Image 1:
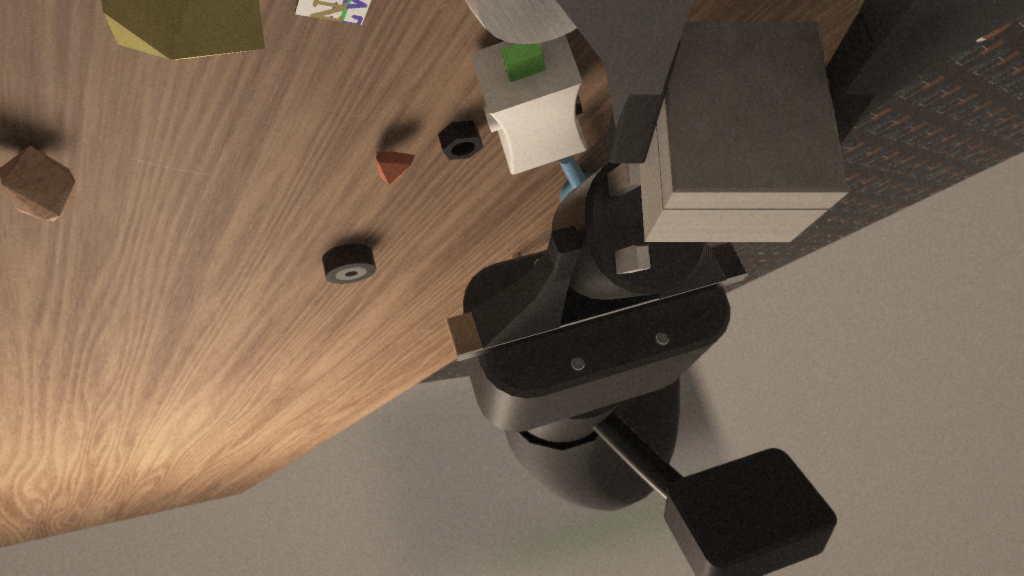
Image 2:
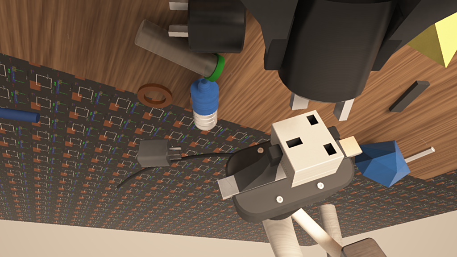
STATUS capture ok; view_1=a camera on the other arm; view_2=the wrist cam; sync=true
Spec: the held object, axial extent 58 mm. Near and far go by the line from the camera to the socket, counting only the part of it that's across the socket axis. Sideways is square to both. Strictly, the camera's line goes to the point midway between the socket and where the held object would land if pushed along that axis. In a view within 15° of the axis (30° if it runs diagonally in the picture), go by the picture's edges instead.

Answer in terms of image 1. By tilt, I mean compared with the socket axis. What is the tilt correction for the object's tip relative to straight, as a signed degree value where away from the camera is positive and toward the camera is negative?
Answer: +6°
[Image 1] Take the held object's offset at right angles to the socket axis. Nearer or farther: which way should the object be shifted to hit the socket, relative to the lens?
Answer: Nearer
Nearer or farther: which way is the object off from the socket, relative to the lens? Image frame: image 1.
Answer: Farther
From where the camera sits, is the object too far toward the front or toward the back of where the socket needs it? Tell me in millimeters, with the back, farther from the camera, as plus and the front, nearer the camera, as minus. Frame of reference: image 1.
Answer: +1.8 mm
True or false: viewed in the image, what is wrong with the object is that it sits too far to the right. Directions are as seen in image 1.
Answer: False
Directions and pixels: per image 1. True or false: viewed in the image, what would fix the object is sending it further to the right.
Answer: True
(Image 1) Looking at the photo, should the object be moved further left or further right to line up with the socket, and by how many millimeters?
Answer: Further right, 1.4 mm
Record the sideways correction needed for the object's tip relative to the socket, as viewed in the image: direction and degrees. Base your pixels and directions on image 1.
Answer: Left, 16°
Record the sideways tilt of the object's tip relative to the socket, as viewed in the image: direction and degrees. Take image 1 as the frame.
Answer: Right, 16°
